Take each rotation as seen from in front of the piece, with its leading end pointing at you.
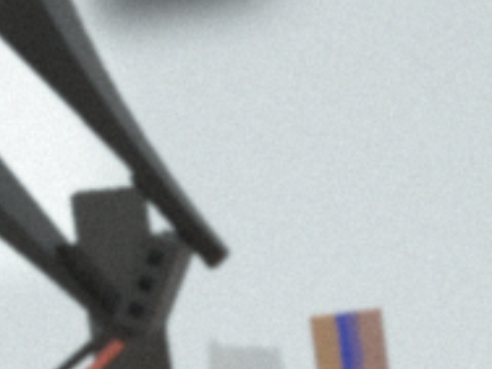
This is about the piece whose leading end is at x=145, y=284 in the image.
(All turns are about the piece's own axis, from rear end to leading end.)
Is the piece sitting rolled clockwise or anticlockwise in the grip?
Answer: anticlockwise
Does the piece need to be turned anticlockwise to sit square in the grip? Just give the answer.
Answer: no
